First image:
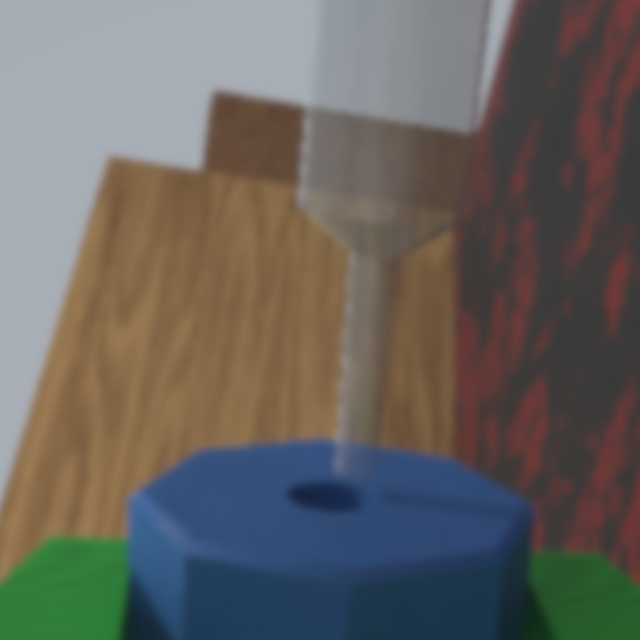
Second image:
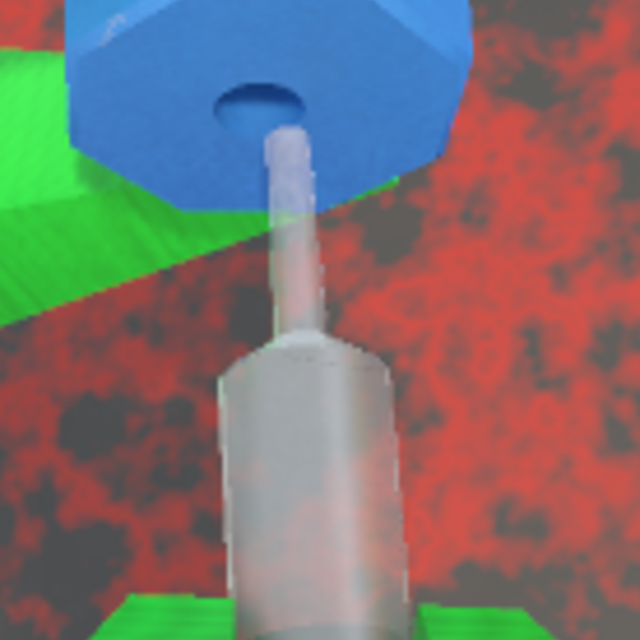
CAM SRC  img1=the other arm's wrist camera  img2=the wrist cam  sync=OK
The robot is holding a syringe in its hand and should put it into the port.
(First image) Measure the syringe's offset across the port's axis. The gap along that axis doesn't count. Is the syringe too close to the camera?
No.

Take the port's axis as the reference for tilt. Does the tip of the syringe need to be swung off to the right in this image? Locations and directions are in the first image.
Yes.

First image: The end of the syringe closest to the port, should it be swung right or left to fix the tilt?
It should be swung right.

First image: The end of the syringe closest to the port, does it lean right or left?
It leans left.

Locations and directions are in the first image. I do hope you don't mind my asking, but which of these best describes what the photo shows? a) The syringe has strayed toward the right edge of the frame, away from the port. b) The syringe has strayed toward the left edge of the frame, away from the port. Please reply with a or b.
a

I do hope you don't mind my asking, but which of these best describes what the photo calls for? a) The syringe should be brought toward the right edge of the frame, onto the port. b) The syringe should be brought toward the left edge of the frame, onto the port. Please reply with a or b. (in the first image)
b

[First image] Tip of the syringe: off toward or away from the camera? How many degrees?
Toward, 2°

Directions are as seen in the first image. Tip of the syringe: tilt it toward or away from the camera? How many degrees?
Away, 2°

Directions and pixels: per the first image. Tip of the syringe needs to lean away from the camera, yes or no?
Yes
